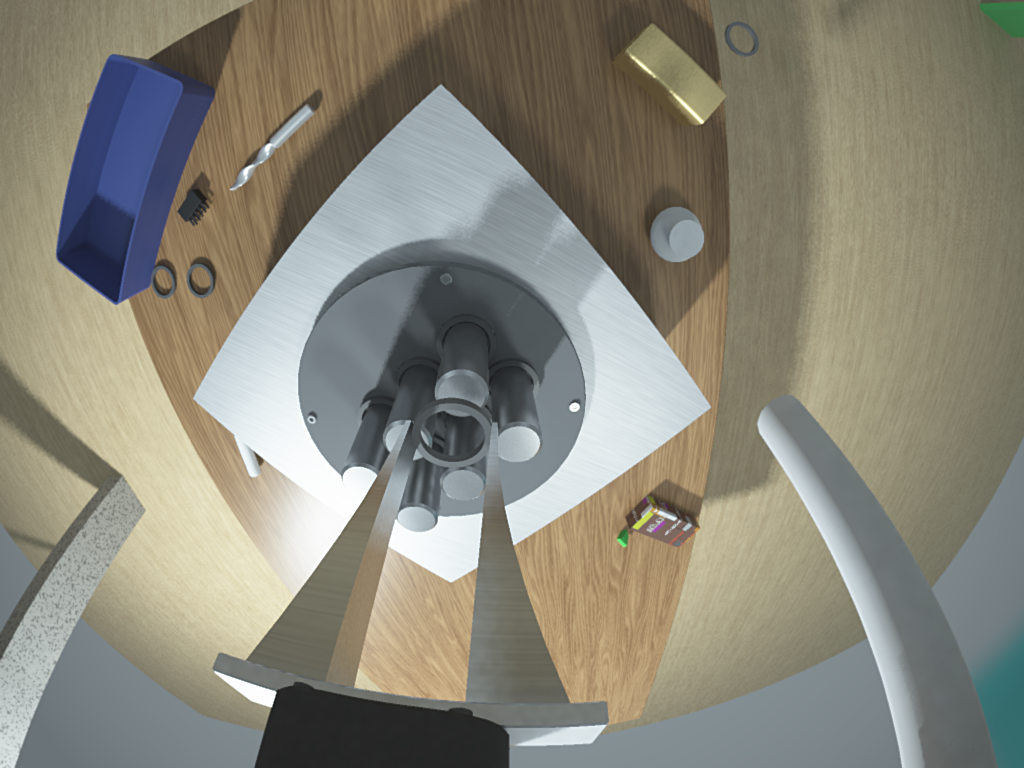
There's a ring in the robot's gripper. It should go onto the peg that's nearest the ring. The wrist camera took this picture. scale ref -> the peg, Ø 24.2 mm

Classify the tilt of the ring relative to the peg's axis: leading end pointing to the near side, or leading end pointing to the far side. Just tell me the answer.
near side
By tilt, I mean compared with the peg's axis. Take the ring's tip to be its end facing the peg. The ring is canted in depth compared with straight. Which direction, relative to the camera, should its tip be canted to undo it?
Away from the camera
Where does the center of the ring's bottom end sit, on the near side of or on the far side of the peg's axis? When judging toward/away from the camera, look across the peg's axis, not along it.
far side
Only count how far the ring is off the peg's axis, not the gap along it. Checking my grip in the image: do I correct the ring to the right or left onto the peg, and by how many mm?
Right, 2 mm
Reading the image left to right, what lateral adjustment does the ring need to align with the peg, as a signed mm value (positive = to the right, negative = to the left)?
+2 mm
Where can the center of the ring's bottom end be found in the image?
[452, 430]
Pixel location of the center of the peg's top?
[461, 395]
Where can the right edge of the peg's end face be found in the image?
[484, 397]
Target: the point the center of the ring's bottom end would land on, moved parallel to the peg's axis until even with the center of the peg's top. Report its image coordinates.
[454, 411]
